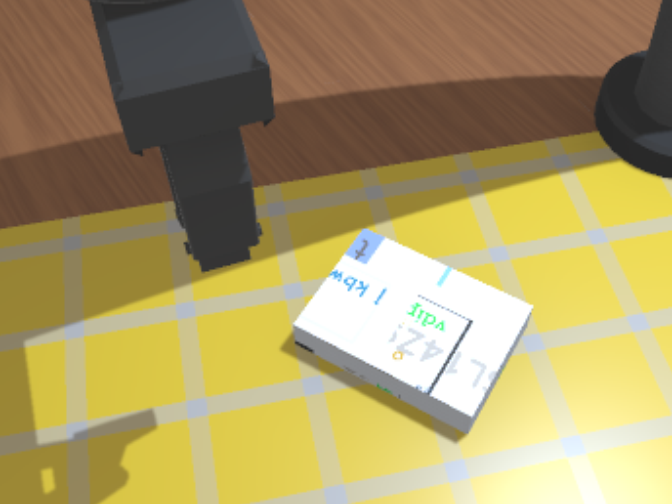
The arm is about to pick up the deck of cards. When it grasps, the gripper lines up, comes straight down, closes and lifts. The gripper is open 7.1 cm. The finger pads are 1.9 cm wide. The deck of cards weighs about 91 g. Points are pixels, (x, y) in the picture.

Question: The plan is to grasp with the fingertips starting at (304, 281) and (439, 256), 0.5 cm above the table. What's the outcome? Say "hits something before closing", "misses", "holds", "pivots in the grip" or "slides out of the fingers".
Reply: slides out of the fingers
